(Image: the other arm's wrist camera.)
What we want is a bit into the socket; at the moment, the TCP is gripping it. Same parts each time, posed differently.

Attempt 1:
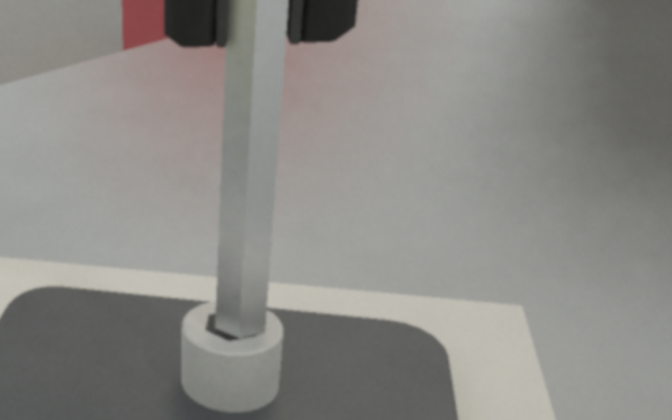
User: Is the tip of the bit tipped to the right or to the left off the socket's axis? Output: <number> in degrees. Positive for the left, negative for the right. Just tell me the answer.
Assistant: 0.1

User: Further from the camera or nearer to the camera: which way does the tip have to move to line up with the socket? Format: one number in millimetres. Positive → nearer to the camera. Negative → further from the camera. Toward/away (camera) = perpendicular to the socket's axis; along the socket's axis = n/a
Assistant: 0

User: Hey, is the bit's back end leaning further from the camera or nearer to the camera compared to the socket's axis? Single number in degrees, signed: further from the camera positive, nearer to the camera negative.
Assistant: 2.2

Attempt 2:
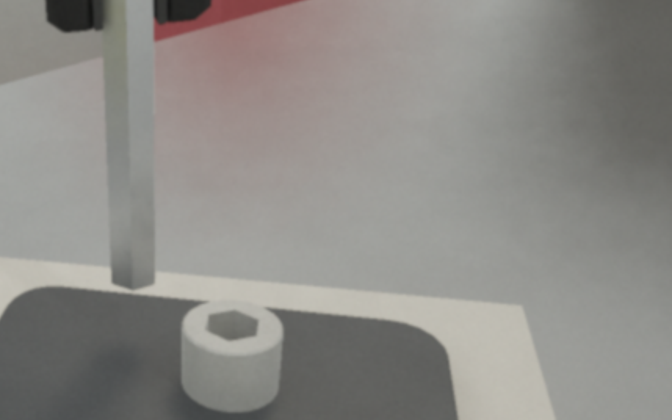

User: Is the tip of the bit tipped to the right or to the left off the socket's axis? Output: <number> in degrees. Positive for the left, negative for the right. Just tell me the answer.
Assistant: -0.1

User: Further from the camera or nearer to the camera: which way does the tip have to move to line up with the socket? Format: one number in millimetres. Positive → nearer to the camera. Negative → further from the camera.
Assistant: 15

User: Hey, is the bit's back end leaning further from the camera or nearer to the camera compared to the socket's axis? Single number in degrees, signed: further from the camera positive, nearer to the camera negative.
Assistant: 0.5

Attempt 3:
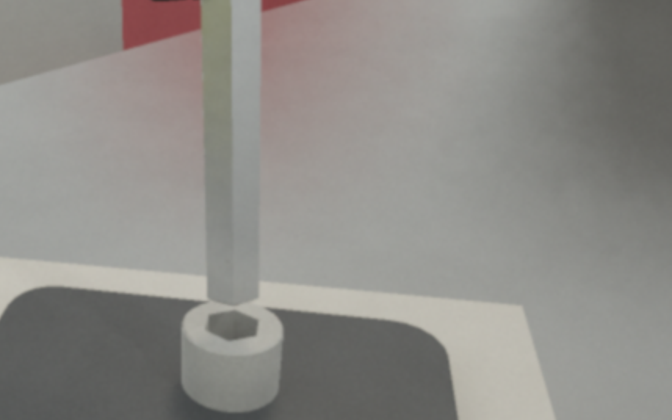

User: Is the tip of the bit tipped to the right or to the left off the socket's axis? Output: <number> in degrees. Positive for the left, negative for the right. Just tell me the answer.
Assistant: -2.6

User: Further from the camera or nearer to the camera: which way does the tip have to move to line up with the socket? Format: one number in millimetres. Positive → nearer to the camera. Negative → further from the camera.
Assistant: -2

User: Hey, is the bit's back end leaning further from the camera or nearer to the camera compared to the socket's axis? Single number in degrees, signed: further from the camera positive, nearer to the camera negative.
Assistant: 4.7

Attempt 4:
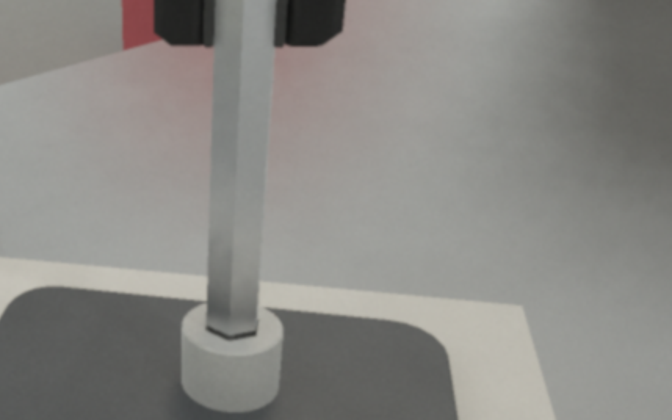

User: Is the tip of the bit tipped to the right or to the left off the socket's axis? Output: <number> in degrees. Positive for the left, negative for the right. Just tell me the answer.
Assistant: 0.0

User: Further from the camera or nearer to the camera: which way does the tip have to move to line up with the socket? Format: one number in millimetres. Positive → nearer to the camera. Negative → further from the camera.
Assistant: 0

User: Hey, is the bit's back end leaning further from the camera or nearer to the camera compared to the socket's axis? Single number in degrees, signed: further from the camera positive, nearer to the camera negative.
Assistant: 0.0

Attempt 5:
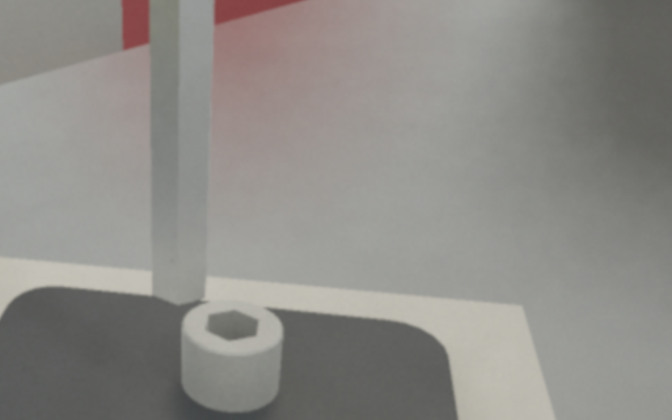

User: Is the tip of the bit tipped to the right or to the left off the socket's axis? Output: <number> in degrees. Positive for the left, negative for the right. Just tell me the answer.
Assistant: 0.0

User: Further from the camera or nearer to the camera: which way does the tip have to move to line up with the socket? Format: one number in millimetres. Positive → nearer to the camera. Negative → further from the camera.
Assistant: -9

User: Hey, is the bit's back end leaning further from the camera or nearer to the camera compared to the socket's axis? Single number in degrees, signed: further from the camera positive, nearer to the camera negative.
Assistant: 0.0

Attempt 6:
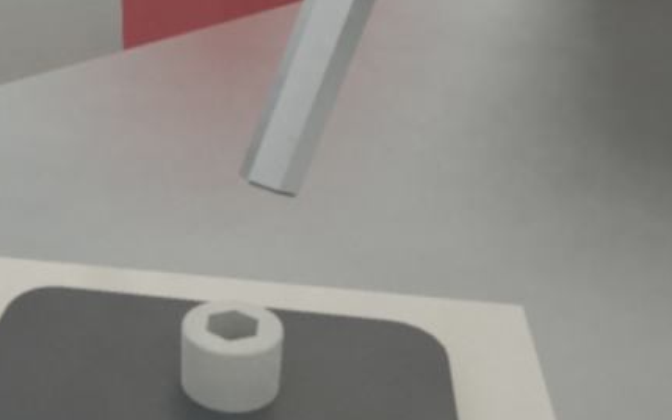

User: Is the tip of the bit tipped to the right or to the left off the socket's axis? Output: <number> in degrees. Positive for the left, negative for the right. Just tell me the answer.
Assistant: 17.3

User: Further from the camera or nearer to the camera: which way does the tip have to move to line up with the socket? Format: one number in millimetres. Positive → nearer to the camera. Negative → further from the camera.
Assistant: -3

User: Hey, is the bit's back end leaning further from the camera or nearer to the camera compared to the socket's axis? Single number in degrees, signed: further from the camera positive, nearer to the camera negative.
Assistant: 20.6

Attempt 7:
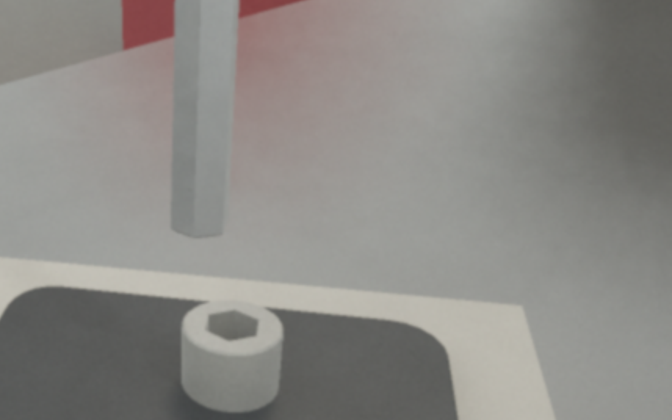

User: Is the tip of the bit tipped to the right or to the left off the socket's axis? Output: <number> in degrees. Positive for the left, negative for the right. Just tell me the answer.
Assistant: 0.5

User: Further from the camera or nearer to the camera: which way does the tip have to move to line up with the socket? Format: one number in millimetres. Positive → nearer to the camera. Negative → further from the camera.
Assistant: -3

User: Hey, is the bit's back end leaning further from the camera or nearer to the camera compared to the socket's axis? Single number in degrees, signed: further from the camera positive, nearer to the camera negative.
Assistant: 4.7

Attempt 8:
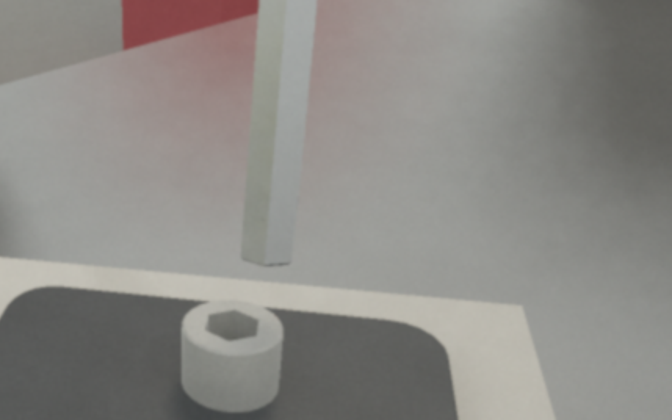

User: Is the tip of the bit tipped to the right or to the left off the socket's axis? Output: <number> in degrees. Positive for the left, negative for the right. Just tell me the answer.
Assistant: 1.1

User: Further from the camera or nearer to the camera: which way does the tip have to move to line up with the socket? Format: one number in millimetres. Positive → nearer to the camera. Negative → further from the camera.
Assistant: 5

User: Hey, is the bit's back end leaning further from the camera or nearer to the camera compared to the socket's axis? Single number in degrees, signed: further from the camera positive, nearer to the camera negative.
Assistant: 10.4
